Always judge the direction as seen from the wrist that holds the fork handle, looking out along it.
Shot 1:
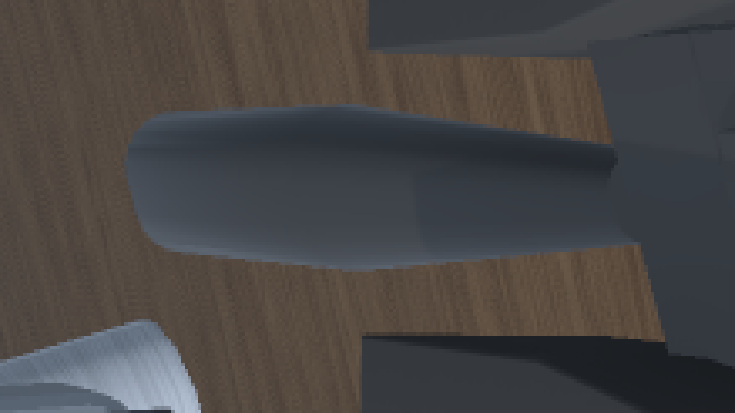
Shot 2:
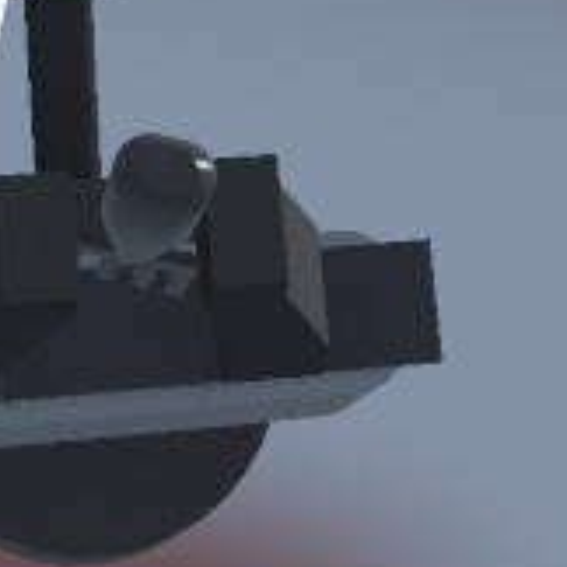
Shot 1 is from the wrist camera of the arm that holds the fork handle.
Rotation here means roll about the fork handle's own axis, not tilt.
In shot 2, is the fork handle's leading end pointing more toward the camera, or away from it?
Toward

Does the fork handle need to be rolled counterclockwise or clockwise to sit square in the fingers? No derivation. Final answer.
Clockwise

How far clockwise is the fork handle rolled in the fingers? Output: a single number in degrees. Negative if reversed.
-17
